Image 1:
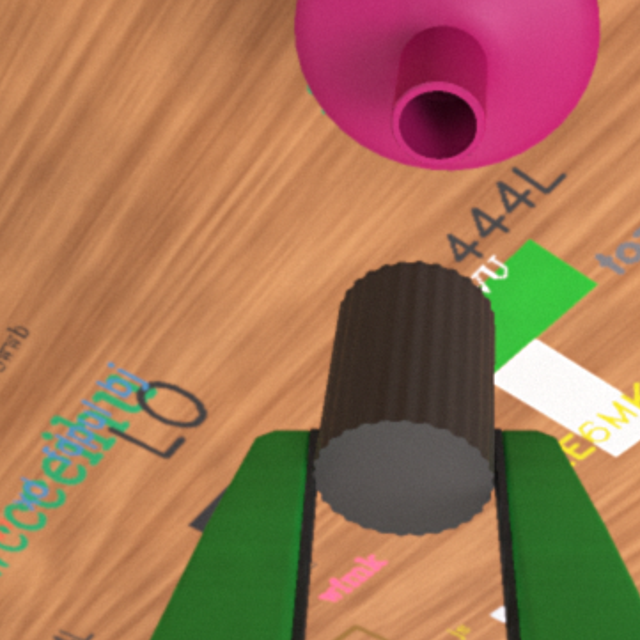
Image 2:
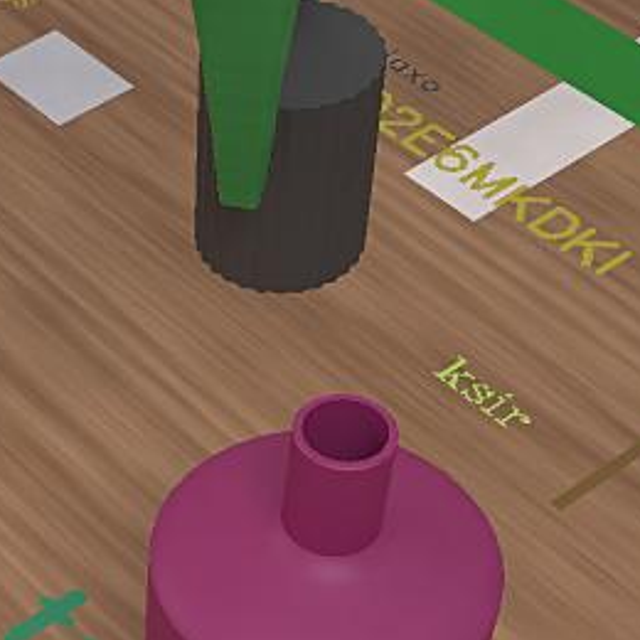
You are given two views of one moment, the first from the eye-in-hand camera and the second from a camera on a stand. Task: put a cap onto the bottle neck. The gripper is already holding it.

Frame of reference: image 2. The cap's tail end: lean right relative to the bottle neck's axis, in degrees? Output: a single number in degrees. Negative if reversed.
-1.7
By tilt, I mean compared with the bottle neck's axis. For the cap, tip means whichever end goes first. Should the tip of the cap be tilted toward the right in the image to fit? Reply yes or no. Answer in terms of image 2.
no
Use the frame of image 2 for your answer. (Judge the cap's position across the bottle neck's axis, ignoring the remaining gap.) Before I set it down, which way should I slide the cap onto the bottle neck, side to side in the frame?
Right
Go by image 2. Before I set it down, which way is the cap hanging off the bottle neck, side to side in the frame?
Left
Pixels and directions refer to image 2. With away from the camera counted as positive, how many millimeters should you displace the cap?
-2.1 mm
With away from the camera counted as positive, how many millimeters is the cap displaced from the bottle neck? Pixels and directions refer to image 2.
2.1 mm
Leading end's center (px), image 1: (416, 321)
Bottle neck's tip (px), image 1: (437, 125)
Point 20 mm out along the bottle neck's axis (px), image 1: (430, 205)
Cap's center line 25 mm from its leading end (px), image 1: (403, 472)
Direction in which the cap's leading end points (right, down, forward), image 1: [0.06, -0.68, 0.73]
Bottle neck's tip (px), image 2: (345, 430)
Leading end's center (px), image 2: (279, 236)
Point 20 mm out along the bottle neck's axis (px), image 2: (363, 318)
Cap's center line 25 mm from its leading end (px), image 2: (291, 62)
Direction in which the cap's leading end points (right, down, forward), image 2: [0.09, 0.63, 0.77]
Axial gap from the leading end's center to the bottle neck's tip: 29.8 mm
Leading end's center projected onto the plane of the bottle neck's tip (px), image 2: (260, 408)
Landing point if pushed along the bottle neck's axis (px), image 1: (429, 191)
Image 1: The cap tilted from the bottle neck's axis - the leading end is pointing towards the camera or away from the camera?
Towards
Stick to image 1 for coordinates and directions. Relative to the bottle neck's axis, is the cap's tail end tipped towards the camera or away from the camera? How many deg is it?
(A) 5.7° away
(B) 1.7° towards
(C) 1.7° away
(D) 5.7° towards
C
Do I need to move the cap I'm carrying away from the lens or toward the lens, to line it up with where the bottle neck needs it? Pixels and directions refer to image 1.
I need to move it toward the lens.
